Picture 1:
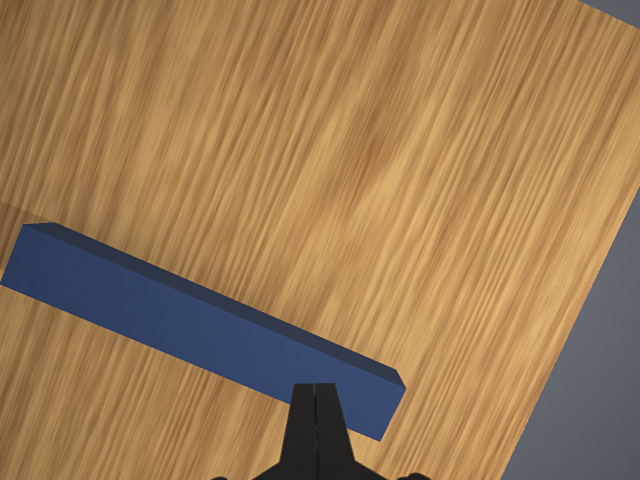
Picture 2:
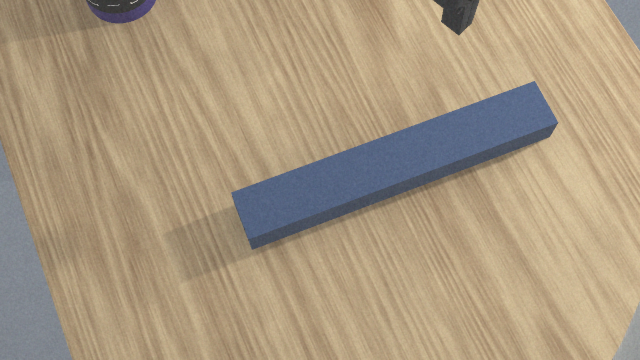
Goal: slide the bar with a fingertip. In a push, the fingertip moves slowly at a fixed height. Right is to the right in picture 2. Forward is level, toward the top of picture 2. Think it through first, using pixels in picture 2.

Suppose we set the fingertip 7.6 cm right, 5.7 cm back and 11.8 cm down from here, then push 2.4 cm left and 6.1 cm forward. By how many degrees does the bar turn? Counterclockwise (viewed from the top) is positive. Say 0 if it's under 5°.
Center of mass: (395, 163)
Path: (537, 168) to (499, 98)
Looking along the push, its line passes 10.1 cm right of the center of mass.
Pushing on the right turns it counterclockwise.
Answer: 18
